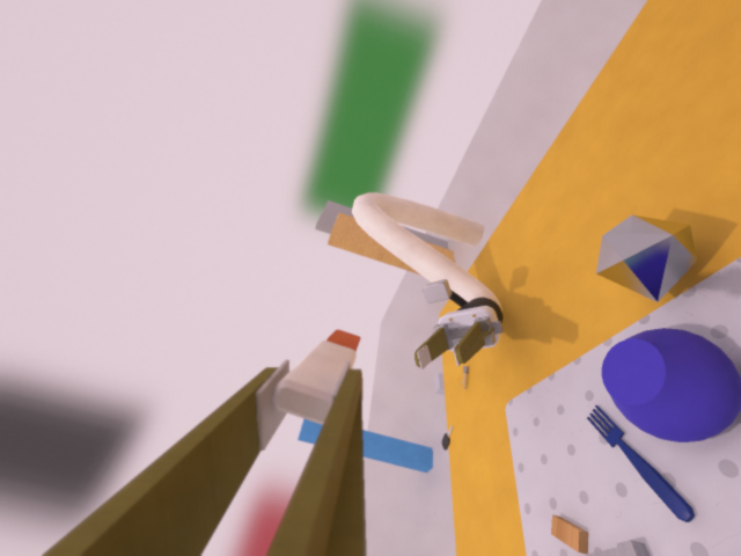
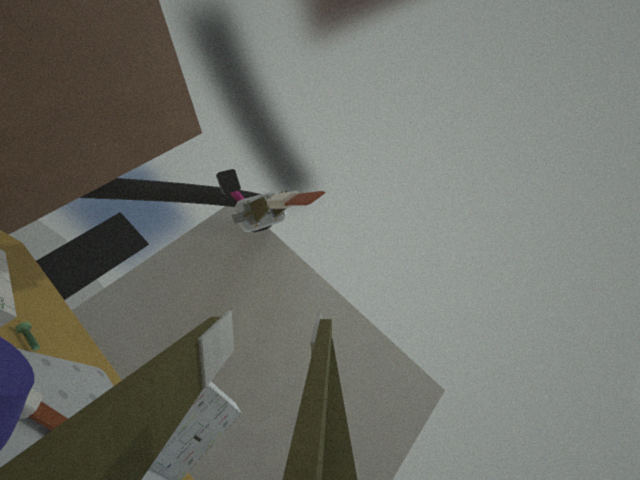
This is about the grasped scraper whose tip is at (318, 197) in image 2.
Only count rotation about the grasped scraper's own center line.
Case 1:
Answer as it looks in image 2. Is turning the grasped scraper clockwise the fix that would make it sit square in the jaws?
Yes
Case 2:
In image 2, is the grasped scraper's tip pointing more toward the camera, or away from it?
Toward
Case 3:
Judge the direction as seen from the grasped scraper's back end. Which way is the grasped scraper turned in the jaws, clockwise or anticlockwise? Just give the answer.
Clockwise
